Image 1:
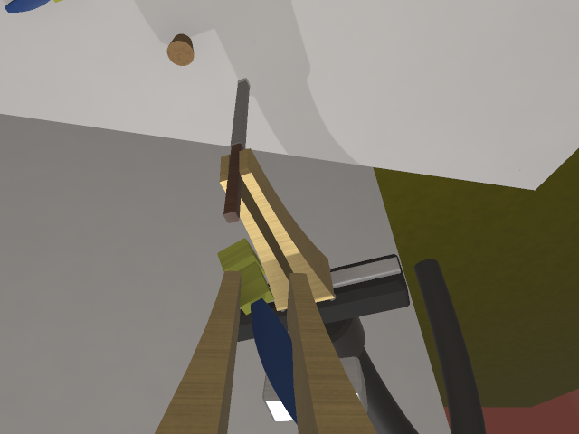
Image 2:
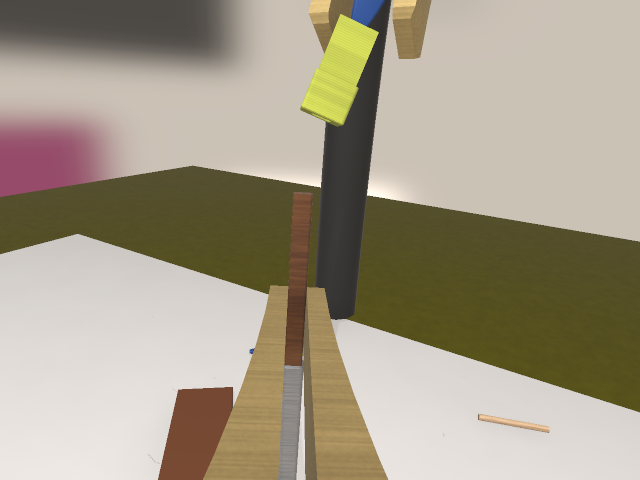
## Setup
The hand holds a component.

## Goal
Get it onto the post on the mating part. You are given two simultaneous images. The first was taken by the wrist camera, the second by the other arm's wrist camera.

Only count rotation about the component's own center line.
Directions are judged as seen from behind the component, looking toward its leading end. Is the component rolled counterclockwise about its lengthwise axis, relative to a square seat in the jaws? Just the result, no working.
Yes
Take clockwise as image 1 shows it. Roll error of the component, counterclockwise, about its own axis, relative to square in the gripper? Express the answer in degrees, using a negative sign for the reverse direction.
25
